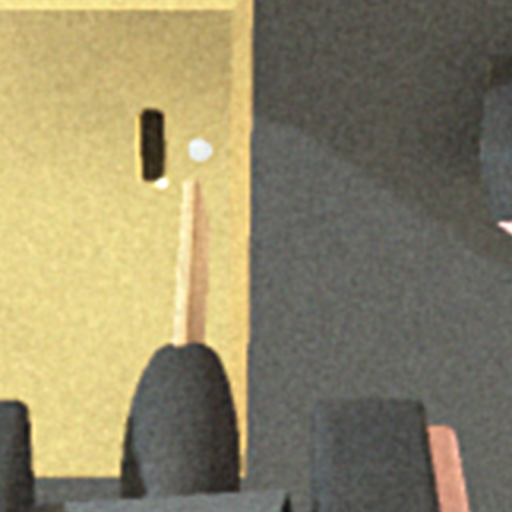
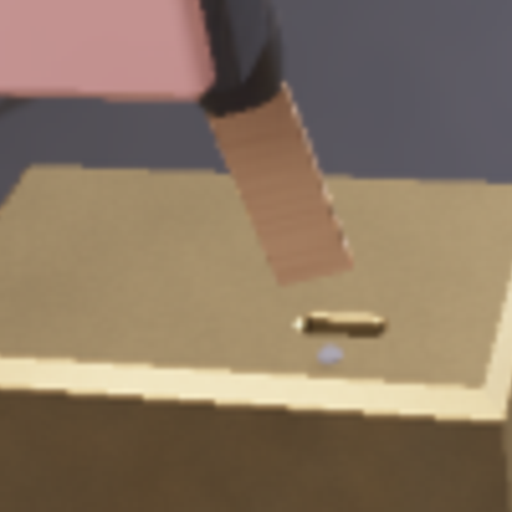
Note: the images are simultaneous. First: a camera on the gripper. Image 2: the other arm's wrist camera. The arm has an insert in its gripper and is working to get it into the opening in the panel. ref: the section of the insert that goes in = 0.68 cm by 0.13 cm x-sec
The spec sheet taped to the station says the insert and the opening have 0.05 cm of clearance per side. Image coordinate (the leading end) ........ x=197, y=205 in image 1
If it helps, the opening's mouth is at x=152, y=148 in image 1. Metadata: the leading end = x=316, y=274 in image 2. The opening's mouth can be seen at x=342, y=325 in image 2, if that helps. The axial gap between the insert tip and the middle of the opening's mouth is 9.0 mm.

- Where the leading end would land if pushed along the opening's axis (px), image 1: x=198, y=148
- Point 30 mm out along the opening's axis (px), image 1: x=141, y=367
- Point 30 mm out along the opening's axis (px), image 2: x=292, y=25
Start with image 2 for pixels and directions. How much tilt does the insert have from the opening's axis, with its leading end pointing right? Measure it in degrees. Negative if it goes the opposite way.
11
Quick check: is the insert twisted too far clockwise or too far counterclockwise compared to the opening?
counterclockwise
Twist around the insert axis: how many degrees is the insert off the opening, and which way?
9°, counterclockwise
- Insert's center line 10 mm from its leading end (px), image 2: x=275, y=173
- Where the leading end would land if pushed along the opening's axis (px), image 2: x=330, y=355
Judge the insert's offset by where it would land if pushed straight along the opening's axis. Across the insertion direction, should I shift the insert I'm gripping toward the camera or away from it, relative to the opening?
I should shift it away from the camera.
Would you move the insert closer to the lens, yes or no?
No
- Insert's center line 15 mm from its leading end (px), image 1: x=189, y=345
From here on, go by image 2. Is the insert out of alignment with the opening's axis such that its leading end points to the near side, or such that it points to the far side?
Near side
